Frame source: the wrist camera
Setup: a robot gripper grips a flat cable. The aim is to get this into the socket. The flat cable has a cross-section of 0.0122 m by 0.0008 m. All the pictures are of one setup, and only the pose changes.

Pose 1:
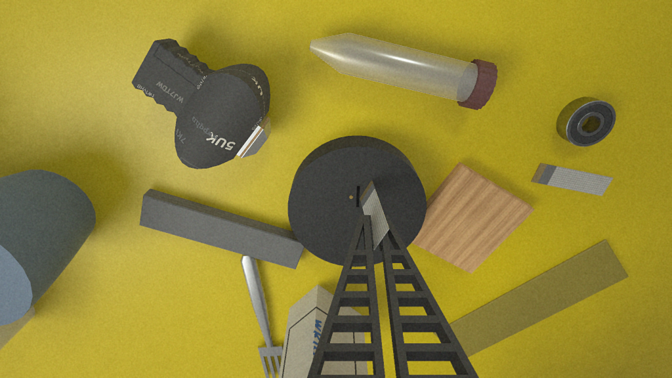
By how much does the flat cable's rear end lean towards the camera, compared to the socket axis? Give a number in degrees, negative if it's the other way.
-0.7
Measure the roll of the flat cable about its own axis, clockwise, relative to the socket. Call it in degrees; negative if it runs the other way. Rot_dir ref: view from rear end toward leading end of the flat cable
28.4
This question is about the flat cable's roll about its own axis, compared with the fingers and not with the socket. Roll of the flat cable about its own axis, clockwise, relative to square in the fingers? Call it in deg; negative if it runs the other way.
28.4
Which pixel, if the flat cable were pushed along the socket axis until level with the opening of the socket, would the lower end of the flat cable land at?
(366,189)

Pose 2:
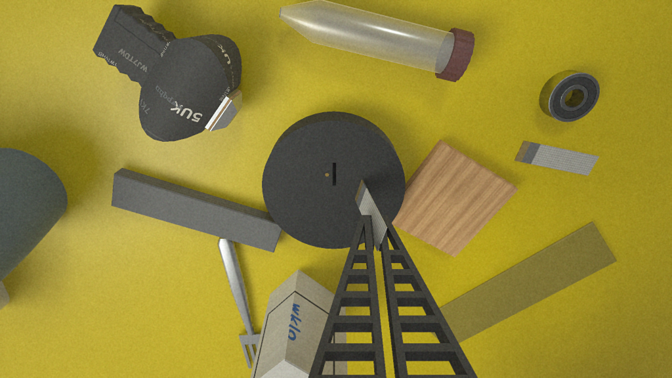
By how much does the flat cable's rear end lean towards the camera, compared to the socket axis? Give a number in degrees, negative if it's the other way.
-1.1
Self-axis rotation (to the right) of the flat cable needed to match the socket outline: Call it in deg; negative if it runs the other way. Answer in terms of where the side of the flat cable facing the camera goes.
-15.8
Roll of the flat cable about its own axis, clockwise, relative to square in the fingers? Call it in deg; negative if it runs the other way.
15.8
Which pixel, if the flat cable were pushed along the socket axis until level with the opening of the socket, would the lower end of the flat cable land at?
(358,189)

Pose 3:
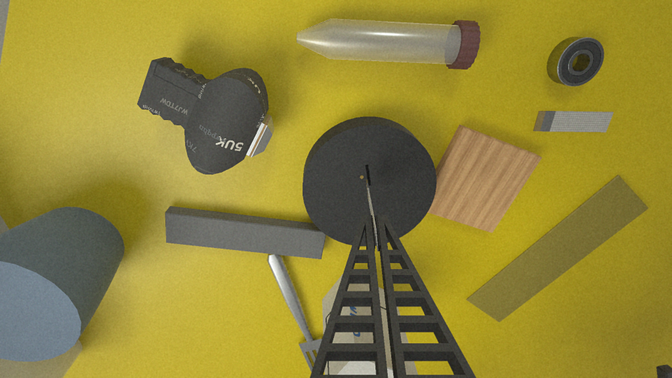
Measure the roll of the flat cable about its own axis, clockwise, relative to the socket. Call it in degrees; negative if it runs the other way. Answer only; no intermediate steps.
2.2
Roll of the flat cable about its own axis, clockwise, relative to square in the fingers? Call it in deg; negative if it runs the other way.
-7.8
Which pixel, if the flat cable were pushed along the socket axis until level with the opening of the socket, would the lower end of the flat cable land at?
(365,181)

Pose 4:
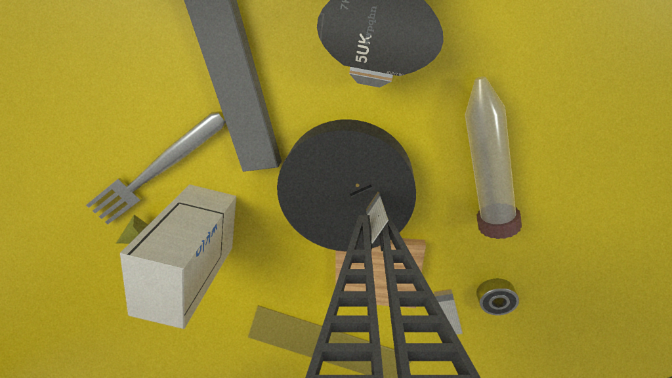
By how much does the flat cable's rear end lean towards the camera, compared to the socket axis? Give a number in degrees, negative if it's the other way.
14.9
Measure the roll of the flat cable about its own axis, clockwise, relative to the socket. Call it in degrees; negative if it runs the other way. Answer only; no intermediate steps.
-29.1
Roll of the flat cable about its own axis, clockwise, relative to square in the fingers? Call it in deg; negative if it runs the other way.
31.2
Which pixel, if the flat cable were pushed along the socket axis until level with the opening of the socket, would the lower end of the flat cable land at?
(372,198)

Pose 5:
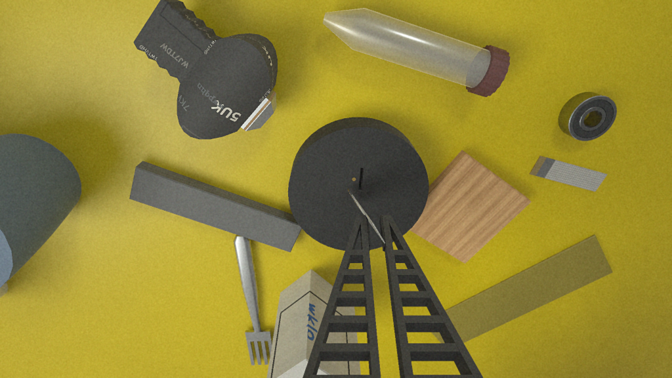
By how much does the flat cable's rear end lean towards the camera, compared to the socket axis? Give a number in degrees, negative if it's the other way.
7.6
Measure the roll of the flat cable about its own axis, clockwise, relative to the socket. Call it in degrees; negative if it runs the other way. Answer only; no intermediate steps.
-33.4
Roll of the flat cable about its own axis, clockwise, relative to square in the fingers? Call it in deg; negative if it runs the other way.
-30.5
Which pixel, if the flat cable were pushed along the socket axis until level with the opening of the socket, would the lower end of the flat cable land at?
(352,195)

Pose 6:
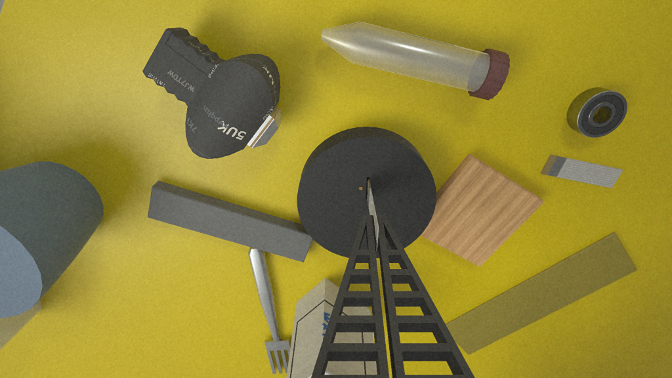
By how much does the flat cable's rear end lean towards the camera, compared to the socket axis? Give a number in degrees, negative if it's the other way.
0.0
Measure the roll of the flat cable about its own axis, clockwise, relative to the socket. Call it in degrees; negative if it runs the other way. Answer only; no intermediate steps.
0.0
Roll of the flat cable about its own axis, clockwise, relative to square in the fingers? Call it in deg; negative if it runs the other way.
0.0
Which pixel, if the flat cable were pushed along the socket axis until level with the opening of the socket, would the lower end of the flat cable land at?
(368,188)

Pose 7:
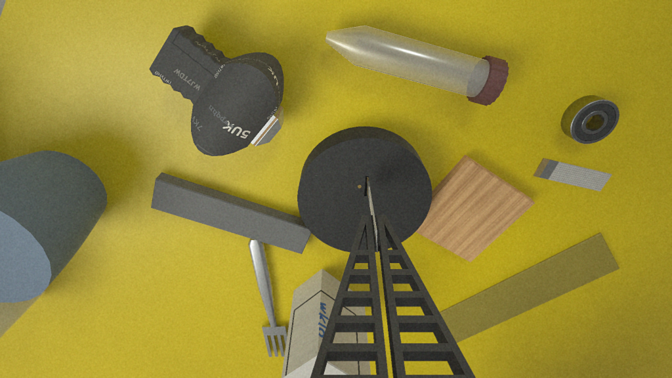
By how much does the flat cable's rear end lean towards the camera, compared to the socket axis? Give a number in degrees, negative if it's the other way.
-0.2
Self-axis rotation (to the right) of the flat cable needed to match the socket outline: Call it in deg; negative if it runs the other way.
7.3
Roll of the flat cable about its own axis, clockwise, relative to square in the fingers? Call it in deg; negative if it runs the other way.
-5.6
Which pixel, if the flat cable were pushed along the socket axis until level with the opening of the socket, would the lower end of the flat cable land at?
(367,180)

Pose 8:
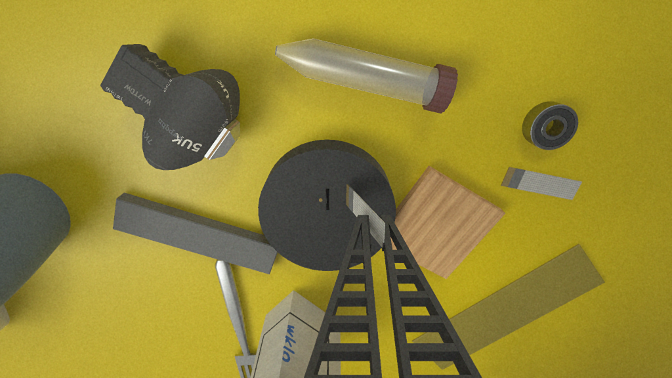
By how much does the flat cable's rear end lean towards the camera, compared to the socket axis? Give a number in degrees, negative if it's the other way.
1.4
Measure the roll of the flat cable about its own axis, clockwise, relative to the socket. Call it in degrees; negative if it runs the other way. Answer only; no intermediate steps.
0.0
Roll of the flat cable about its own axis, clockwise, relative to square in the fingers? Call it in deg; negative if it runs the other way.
-0.3
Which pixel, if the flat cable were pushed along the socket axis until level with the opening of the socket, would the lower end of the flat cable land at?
(346,192)
